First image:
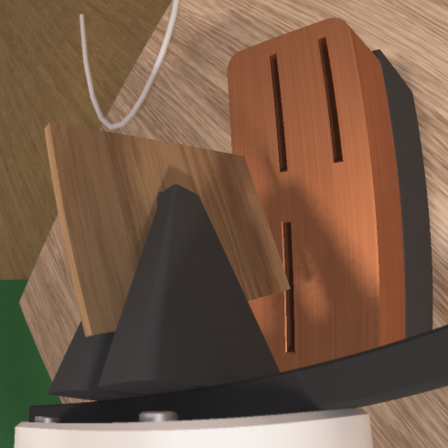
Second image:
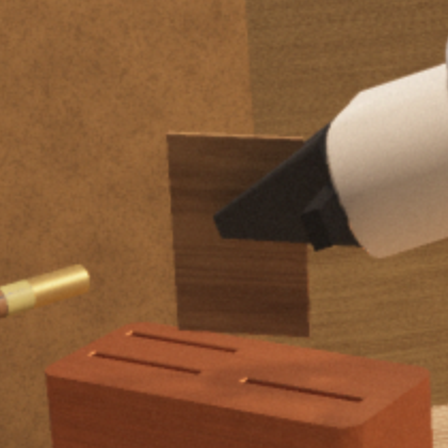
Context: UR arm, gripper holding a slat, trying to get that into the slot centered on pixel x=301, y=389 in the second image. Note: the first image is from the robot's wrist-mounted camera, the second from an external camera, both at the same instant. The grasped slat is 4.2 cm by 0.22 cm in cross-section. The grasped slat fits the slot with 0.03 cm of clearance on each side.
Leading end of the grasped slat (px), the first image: (264, 221)
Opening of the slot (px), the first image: (288, 288)
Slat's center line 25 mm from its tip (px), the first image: (207, 221)
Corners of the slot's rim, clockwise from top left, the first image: (282, 222), (289, 221), (293, 352), (286, 351)
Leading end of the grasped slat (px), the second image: (244, 332)
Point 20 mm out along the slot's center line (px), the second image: (297, 328)
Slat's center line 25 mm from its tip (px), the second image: (240, 257)
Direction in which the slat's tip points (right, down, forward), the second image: [0.01, 0.96, 0.28]
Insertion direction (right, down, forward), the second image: [0.03, 0.97, 0.25]
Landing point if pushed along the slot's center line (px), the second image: (247, 378)
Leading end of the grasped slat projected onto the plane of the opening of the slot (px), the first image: (289, 222)
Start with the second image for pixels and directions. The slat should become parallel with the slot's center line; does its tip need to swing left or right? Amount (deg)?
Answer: 1° right
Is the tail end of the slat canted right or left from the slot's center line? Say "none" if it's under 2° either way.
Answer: none
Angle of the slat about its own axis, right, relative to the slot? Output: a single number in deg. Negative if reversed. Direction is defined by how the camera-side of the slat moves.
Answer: +18
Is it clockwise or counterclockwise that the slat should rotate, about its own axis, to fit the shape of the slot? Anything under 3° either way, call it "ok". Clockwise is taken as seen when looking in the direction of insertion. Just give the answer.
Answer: Clockwise
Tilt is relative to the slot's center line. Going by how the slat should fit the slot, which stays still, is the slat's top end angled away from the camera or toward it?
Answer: The top end is angled 2 degrees toward the camera.
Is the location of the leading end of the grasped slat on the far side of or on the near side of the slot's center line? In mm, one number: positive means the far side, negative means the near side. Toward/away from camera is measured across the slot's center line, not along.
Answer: +13.1
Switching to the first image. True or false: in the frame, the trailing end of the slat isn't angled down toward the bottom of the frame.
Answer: False
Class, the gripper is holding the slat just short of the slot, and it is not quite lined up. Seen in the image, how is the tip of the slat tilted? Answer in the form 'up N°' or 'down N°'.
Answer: up 2°
